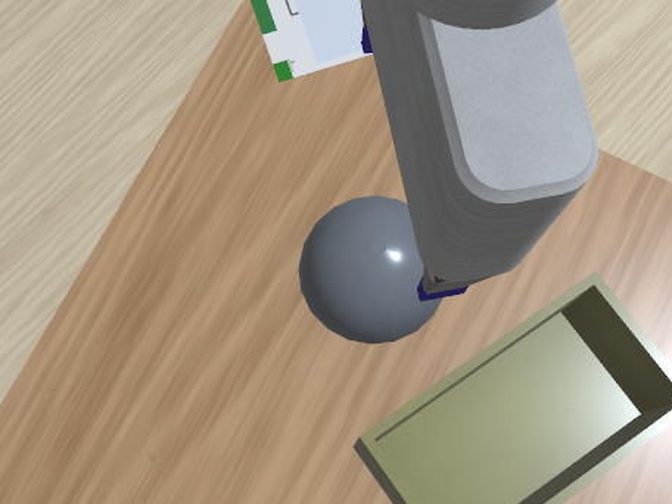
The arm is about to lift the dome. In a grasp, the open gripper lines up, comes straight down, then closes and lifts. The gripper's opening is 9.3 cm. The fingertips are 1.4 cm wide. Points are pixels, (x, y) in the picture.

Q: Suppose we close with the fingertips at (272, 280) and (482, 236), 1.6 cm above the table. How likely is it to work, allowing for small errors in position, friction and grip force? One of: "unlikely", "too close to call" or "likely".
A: too close to call
